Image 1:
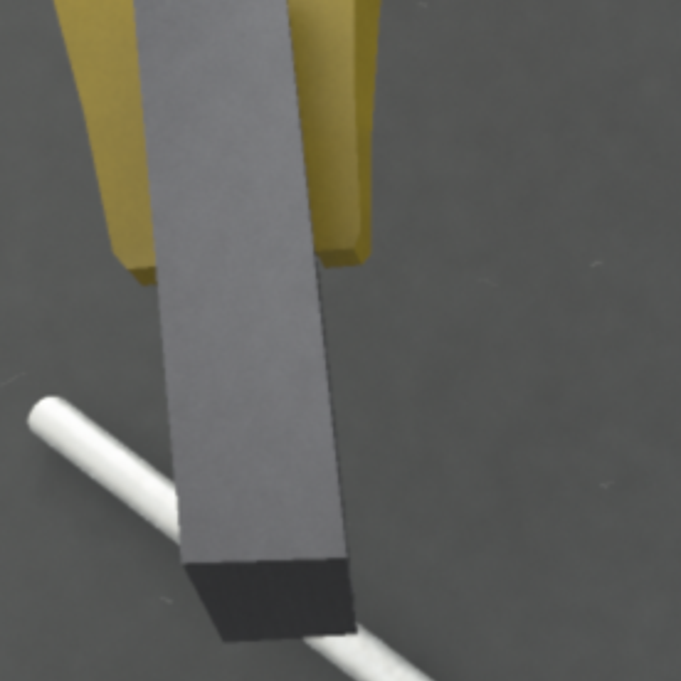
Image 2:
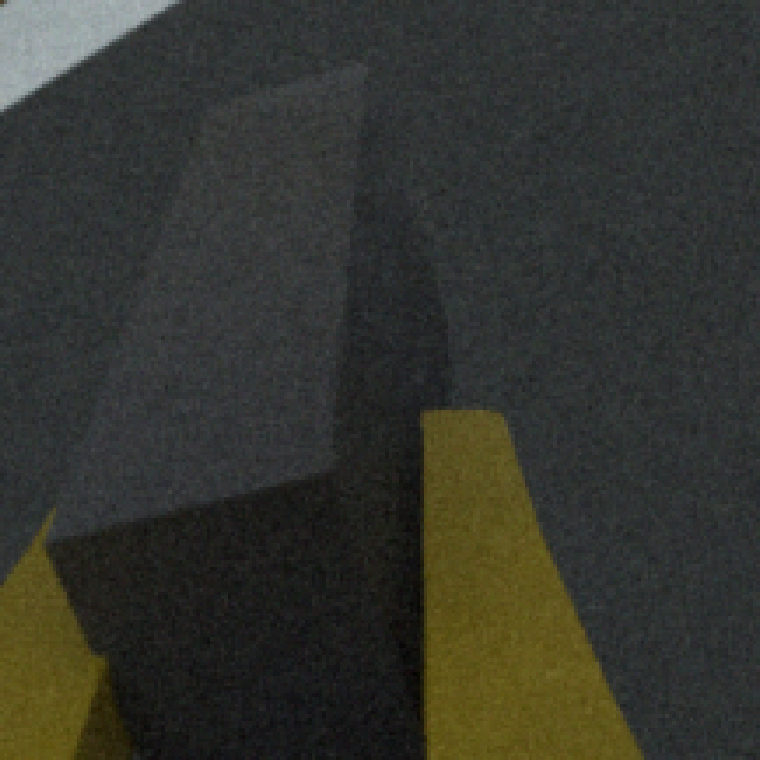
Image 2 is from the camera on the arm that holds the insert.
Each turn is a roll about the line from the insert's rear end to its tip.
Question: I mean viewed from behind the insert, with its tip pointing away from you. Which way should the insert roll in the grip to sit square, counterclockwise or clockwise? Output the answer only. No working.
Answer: clockwise
